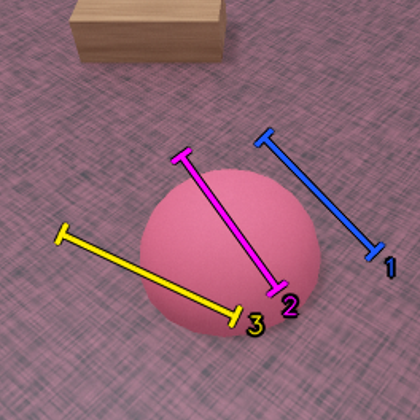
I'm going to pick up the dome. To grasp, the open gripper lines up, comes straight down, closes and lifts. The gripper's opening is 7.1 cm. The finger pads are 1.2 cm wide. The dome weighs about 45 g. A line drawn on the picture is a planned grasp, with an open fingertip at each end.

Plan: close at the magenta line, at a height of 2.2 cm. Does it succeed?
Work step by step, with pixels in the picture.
Open fingertips: [181, 155] and [277, 288]
Way in: clear.
The fingers overlap it by 1.1 cm from their tips.
They meet a corner or a slope.
That's too steep for friction to hold.
Answer: No
